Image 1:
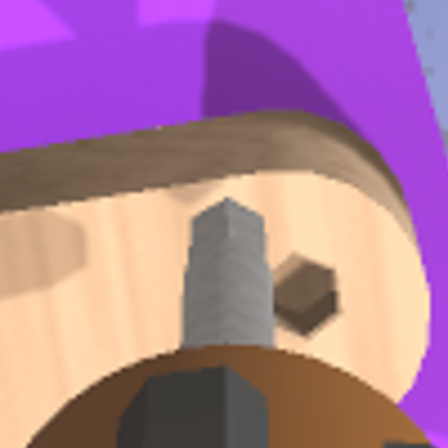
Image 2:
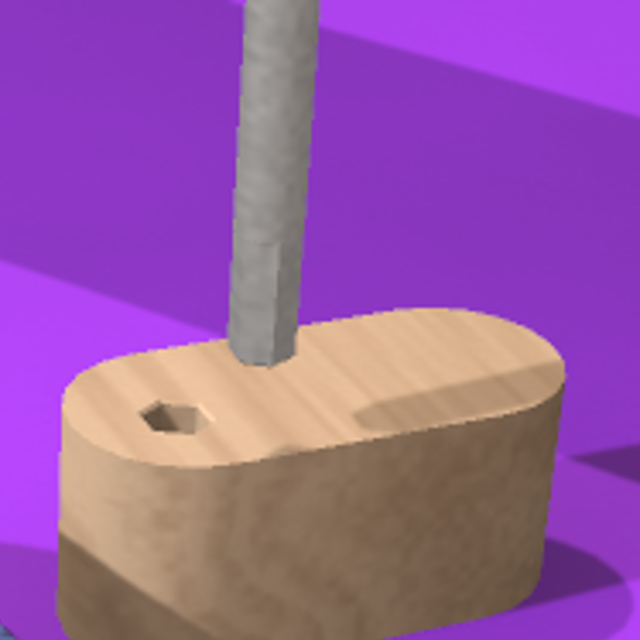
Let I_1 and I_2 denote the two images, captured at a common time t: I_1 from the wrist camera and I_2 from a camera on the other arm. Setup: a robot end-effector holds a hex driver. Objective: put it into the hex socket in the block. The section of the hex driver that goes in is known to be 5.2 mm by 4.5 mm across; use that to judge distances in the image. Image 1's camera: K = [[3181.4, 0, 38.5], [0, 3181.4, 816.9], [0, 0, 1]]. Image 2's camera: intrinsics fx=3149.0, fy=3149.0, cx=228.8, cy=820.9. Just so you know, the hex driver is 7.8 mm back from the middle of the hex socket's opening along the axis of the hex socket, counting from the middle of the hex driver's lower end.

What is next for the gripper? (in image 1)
Turn the hex driver 7.9 degrees counterclockwise, as seen from its tail end. Move the hex driver 5 mm right and 6 mm down in the image. Then guide it straight in.
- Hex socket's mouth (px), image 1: (298, 297)
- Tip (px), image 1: (227, 237)
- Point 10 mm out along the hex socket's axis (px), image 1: (301, 340)
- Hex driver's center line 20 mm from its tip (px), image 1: (227, 331)
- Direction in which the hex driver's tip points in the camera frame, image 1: [0.05, -0.42, 0.90]
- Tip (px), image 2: (260, 354)
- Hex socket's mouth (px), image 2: (176, 416)
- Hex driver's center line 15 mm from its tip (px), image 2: (272, 163)
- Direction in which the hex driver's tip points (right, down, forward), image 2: [-0.05, 0.82, 0.57]
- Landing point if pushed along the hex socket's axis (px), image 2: (254, 447)
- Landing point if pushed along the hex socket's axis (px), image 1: (227, 207)
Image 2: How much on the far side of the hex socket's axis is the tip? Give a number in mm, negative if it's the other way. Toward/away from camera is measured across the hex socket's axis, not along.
-4
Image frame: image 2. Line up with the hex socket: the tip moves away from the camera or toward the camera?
Away
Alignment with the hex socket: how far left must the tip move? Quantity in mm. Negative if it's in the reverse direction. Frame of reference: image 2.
6
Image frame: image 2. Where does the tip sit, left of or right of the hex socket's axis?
Right
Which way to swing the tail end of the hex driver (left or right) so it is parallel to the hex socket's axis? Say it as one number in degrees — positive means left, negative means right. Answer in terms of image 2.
-0.1
